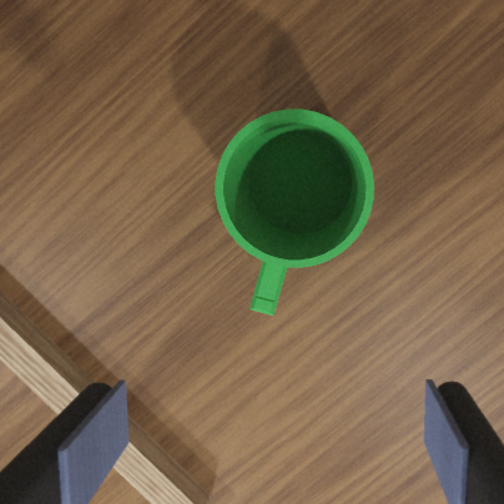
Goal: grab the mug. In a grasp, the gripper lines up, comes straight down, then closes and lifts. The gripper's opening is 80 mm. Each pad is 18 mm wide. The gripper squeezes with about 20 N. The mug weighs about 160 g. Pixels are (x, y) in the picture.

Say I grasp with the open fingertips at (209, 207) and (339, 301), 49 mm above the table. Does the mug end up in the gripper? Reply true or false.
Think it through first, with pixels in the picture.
Way in: clear.
The fingers overlap it by 26 mm from their tips.
Width at the pads: 11 mm
Once gripped, the pads press on it head-on.
Weight: about 160 g
Center of mass: (295, 196), 25 mm horizontally from the middle of where it's gripped
The pads can hold that.
Answer: true
